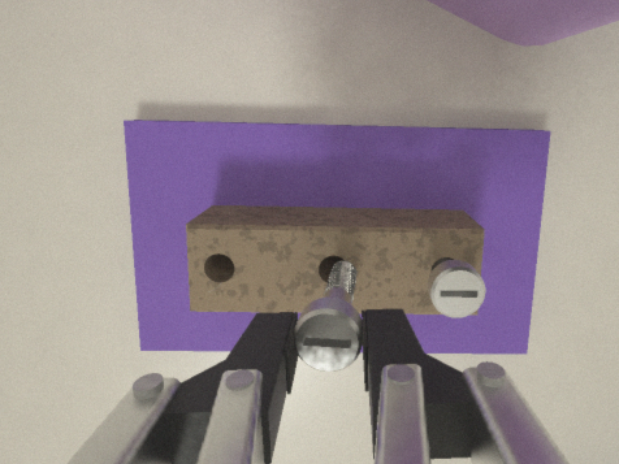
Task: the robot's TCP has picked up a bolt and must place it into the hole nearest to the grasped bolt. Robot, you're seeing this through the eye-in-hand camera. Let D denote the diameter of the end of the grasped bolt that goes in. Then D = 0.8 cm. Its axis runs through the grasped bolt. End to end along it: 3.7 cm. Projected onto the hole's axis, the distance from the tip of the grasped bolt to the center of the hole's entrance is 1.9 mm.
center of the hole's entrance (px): [333, 269]
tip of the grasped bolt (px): [344, 272]
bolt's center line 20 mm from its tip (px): [336, 304]
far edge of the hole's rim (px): [332, 284]
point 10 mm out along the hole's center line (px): [332, 283]
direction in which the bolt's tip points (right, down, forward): [0.07, -0.19, 0.98]
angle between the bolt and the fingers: 5 degrees
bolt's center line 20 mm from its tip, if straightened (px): [343, 303]
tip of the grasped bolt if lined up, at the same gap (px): [333, 272]
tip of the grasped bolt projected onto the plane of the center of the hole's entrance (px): [344, 269]

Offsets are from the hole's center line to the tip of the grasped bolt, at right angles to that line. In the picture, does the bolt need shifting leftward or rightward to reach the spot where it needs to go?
It needs shifting leftward.

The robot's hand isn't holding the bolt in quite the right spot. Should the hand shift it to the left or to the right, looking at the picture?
It should shift it to the left.

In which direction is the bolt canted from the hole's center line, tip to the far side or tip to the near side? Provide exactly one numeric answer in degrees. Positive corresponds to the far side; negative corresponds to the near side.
-1

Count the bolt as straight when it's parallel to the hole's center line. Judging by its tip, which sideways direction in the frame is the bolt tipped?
Right

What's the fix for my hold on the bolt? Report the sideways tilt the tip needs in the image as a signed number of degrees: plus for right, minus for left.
-5°
